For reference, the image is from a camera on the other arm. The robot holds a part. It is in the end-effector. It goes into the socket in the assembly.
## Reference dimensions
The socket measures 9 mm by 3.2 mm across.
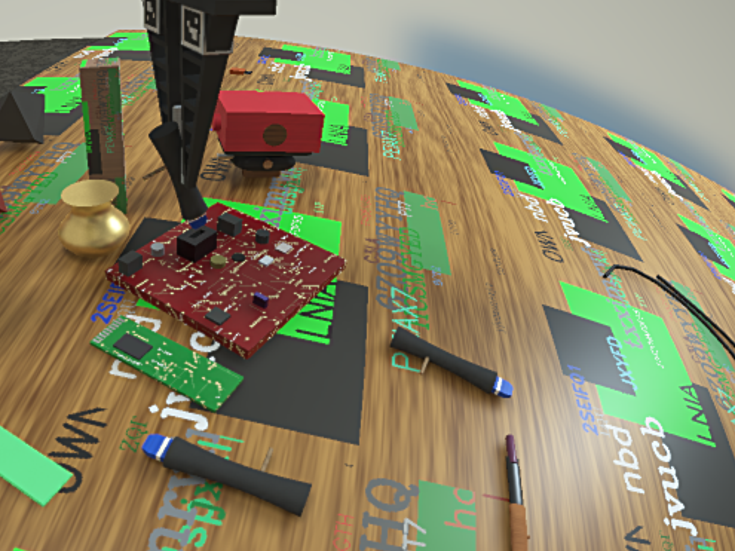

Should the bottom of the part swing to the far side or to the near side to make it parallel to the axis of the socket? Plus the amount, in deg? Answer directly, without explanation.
16 degrees to the near side
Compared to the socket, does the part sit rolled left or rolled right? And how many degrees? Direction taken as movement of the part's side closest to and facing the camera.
Can't tell exactly from this view: somewhere between 57 degrees left and 19 degrees left. A closer look or another angle would help.
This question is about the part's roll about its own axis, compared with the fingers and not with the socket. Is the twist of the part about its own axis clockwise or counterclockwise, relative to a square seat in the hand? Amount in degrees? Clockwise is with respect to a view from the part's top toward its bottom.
Can't tell exactly from this view: somewhere between 7 degrees clockwise and 30 degrees counterclockwise. A closer look or another angle would help.
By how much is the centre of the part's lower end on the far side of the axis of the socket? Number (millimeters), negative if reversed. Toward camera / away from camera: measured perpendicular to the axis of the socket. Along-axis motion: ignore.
-4
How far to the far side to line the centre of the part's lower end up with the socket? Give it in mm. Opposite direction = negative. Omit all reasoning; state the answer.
4
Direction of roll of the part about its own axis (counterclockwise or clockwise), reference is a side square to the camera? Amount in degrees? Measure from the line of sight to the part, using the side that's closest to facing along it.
Unclear from this view: somewhere between 5 degrees clockwise and 32 degrees counterclockwise. A closer look or another angle would help.
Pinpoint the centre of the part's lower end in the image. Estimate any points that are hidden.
(199, 225)
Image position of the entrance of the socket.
(197, 233)
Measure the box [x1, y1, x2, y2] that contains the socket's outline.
[188, 229, 205, 238]
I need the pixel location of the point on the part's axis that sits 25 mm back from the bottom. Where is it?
(185, 188)
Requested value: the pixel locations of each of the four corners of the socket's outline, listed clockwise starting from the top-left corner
(188, 236), (200, 229), (205, 231), (193, 238)
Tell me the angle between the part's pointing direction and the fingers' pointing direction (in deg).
22
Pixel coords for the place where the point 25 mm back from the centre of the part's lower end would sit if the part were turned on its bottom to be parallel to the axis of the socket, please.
(201, 178)
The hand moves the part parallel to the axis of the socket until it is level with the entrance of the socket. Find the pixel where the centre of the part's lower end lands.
(199, 237)
